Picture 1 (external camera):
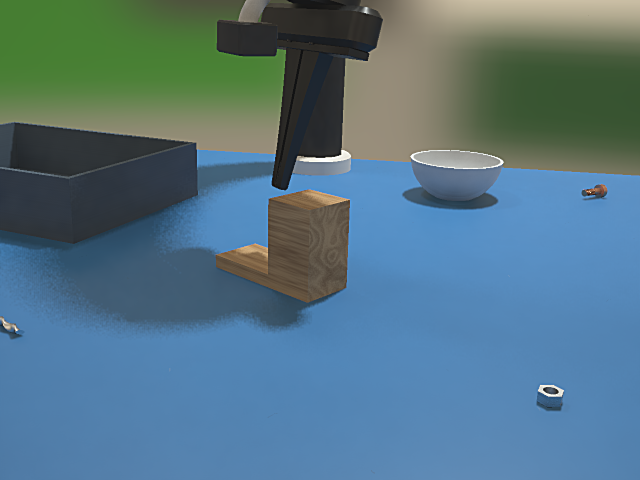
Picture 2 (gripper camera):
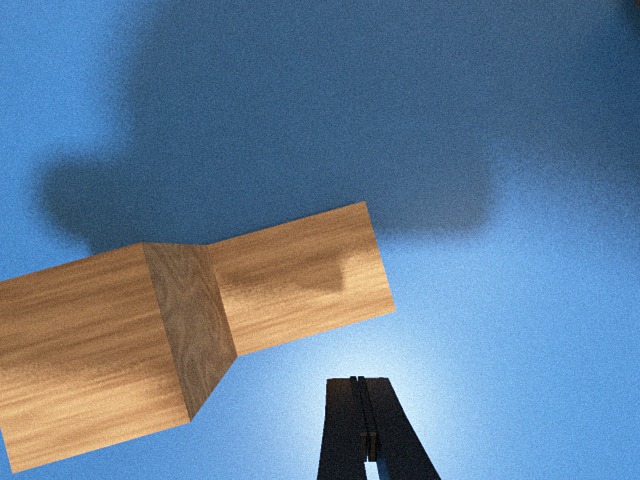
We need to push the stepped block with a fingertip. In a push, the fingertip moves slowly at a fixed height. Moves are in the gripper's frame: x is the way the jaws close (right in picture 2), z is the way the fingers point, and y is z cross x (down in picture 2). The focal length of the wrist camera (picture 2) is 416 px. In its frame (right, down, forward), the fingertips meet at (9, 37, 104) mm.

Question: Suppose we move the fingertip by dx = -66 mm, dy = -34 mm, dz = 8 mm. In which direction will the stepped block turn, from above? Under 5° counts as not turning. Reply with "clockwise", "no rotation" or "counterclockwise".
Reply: counterclockwise
